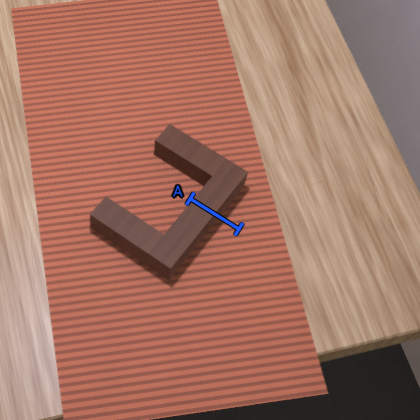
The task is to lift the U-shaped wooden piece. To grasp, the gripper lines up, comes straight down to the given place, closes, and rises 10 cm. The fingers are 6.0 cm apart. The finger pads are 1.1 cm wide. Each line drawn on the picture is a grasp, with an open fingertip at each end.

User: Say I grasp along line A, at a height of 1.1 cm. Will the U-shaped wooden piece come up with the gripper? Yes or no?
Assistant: Yes
